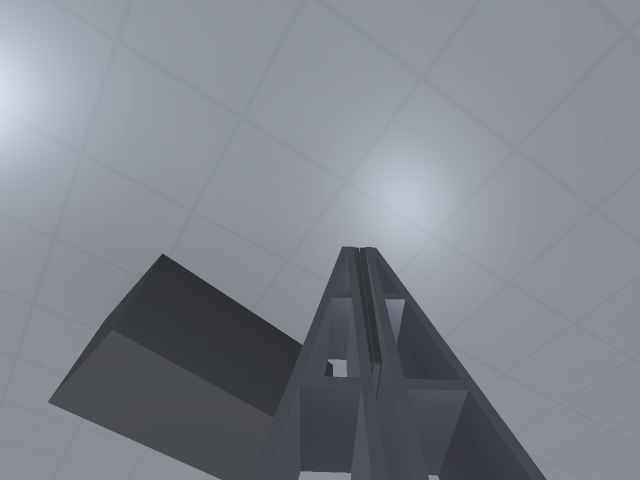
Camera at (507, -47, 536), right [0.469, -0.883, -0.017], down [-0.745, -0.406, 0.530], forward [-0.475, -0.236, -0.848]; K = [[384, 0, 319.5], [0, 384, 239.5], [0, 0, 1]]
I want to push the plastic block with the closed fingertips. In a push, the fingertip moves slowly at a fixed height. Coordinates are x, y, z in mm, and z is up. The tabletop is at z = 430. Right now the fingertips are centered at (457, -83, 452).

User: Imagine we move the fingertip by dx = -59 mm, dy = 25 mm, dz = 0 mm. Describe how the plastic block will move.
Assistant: It slides, and turns counterclockwise by about 25° (seen from above).

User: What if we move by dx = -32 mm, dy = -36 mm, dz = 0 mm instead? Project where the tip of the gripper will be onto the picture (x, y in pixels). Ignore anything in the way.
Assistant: (399, 378)

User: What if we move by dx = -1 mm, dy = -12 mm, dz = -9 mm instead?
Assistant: (387, 267)

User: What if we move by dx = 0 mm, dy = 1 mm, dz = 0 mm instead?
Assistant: (353, 265)
